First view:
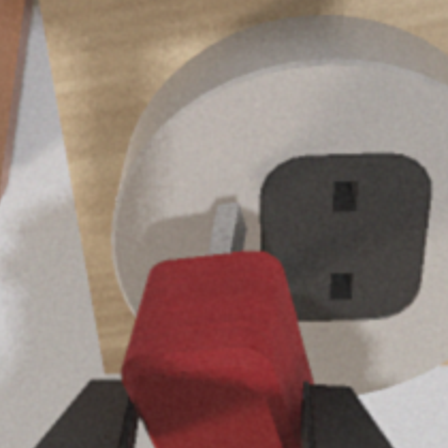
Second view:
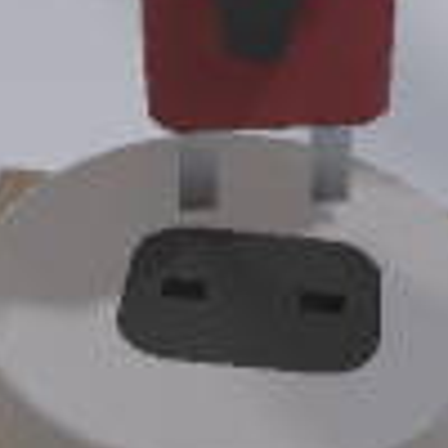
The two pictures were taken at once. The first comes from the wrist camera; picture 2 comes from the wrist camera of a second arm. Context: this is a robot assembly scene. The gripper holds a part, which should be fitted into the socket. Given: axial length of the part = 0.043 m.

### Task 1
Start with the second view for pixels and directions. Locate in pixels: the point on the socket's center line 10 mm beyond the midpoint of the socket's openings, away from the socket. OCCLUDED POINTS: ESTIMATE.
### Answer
[256, 246]

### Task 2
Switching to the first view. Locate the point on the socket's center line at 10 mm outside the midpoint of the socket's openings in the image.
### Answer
[349, 274]

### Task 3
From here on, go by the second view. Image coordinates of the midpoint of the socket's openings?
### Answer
[253, 295]

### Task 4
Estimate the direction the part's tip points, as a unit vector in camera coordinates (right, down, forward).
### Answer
[-0.02, 0.80, 0.60]

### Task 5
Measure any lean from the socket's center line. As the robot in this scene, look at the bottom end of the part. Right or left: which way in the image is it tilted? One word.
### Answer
right

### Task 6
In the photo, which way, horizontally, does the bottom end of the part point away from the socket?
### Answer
Right

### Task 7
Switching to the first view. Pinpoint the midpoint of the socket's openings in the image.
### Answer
[343, 243]

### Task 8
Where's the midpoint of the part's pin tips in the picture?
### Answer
[246, 259]

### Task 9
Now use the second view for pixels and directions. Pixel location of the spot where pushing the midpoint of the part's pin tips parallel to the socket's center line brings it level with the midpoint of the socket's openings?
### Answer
[262, 222]

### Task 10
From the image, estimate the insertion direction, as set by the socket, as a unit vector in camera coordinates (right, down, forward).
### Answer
[-0.07, 0.72, 0.69]

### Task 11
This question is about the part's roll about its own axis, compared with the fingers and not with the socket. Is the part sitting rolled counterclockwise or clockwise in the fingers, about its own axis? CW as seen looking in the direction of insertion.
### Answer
counterclockwise

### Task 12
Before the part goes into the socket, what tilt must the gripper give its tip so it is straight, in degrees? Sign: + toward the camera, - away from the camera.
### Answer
-7°

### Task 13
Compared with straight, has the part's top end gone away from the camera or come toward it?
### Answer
Away

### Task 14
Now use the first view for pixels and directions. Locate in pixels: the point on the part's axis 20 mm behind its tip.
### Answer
[234, 334]

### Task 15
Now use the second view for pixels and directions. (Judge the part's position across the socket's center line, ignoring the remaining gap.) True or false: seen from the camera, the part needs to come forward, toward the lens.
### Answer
True

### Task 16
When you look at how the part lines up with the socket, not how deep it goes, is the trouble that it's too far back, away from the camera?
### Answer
Yes

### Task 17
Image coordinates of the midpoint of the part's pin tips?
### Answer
[263, 202]

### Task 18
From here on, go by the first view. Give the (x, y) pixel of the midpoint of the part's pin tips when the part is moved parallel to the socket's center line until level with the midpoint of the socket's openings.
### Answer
[246, 246]

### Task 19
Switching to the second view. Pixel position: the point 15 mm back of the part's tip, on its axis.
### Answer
[264, 120]

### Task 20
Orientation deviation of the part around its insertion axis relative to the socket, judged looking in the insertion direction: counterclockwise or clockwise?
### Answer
counterclockwise

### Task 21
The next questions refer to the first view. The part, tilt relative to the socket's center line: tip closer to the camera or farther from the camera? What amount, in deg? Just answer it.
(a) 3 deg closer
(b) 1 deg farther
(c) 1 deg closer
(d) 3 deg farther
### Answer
a

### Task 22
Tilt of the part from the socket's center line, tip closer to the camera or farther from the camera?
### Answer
closer
